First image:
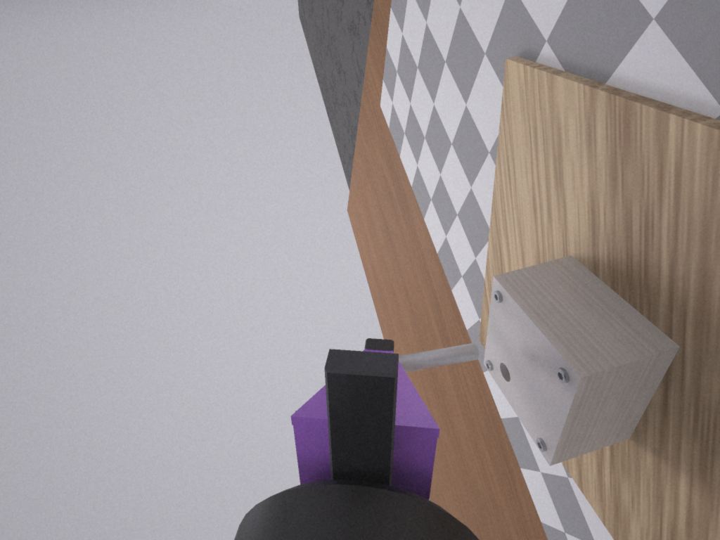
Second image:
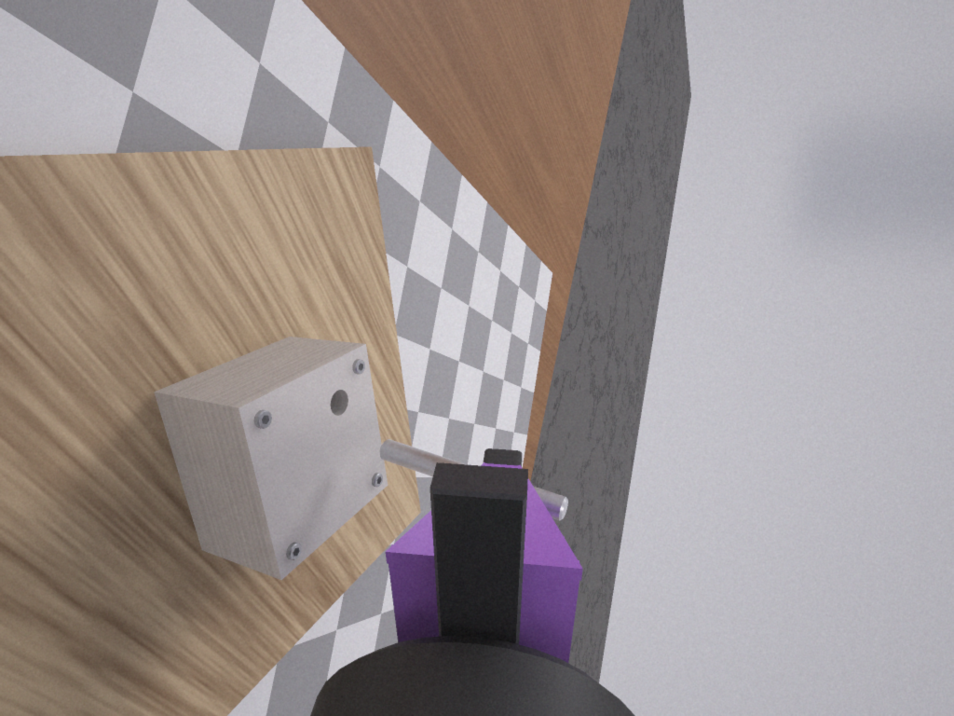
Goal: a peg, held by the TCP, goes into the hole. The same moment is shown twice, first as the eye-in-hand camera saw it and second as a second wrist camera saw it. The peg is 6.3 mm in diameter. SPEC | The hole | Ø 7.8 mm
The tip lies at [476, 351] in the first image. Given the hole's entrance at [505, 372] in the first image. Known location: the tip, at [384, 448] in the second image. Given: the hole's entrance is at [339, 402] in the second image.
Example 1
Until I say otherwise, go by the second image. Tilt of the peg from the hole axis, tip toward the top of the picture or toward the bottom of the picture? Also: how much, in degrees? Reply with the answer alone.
Up, 6°
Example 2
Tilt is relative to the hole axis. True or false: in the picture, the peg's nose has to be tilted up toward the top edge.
False
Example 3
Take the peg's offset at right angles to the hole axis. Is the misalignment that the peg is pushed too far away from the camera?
Yes
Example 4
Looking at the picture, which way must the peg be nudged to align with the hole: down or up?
Up
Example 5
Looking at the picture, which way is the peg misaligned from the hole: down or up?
Down
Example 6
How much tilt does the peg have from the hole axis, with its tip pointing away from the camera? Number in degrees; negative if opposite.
-5
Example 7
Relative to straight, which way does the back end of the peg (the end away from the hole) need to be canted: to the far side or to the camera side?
Camera side
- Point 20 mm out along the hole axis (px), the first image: [458, 386]
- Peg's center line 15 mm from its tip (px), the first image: [439, 357]
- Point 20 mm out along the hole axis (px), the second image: [394, 411]
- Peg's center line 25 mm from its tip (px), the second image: [458, 473]
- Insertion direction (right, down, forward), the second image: [-0.89, -0.09, 0.45]
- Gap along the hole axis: 12.0 mm
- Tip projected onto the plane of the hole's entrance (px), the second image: [353, 442]
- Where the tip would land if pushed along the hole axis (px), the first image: [505, 342]
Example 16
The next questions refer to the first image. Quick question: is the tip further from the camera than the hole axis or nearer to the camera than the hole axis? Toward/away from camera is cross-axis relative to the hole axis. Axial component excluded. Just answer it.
Nearer
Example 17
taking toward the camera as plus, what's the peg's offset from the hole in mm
+10.6 mm
